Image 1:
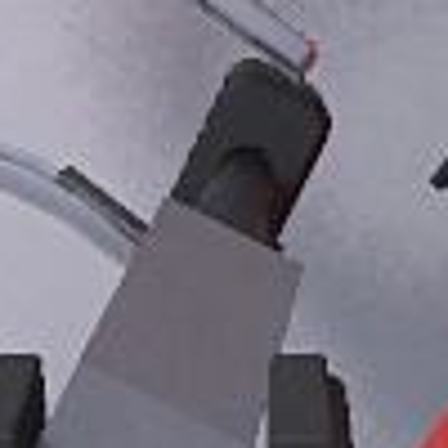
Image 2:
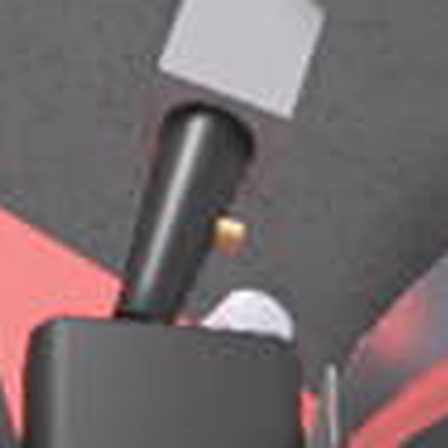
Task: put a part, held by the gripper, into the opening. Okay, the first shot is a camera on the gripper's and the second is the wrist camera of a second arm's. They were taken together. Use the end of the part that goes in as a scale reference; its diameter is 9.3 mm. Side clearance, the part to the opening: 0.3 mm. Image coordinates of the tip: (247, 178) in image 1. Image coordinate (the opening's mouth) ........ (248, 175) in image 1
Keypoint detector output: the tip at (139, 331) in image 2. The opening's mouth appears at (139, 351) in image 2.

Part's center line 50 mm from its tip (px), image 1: (178, 349)
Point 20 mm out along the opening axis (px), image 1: (246, 197)
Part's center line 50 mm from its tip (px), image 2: (236, 62)
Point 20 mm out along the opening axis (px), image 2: (137, 227)
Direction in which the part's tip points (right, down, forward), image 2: [-0.29, 0.88, -0.37]
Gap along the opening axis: 3.1 mm
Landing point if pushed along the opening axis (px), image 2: (139, 350)
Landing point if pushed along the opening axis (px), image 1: (247, 175)
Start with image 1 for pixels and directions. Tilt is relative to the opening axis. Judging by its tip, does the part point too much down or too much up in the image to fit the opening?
up
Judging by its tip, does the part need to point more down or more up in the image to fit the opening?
down
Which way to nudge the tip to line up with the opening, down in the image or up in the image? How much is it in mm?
0.0 mm
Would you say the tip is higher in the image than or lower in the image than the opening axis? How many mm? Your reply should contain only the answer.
0.0 mm
